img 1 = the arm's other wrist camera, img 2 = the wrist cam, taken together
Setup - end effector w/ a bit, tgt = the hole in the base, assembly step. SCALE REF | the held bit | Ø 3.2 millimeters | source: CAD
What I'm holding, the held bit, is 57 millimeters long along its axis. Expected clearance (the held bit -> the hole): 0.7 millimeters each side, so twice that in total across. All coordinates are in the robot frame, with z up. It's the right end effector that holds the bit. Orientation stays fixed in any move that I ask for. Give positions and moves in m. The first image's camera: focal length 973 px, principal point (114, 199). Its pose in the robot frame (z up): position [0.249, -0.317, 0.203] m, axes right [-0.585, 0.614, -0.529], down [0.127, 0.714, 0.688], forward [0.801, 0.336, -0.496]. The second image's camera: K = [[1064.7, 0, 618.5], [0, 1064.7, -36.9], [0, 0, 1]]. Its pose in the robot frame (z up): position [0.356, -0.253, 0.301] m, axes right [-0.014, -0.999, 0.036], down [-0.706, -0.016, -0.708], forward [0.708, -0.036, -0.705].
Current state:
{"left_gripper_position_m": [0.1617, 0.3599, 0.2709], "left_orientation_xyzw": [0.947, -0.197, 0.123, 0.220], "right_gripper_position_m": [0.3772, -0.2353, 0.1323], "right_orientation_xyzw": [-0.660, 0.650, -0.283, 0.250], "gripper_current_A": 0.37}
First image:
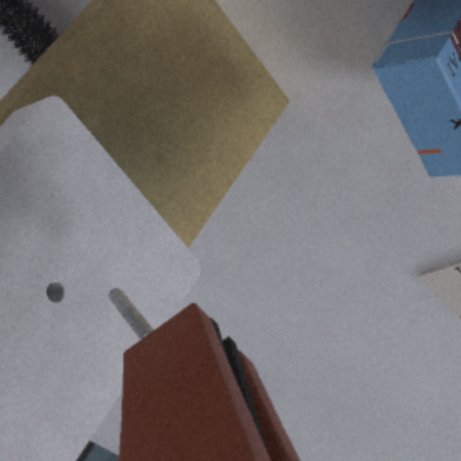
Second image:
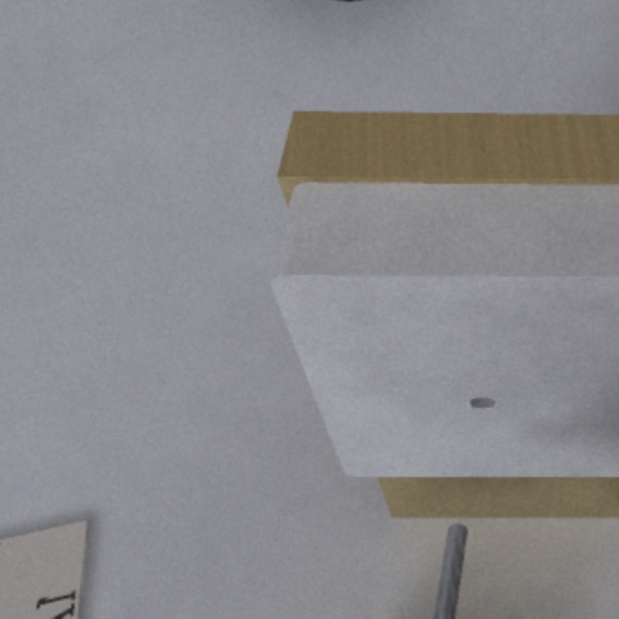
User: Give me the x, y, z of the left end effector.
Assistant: [0.1617, 0.3599, 0.2709]
